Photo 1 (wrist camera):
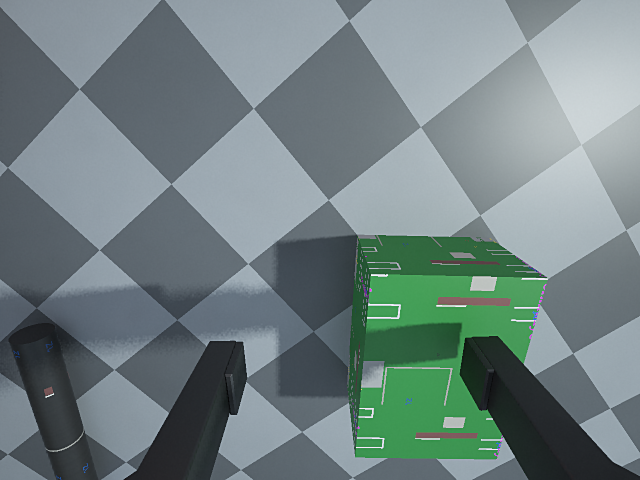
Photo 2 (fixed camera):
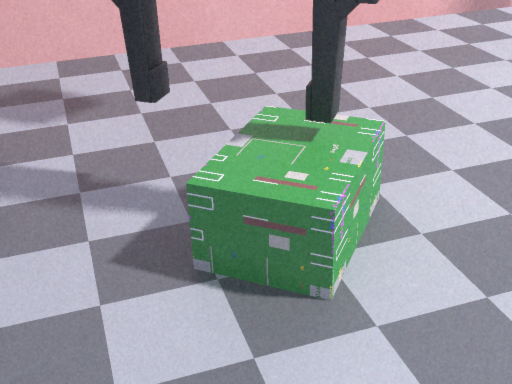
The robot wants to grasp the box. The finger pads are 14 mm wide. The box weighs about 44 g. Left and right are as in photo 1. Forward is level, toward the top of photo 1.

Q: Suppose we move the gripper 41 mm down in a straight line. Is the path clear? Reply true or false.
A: false
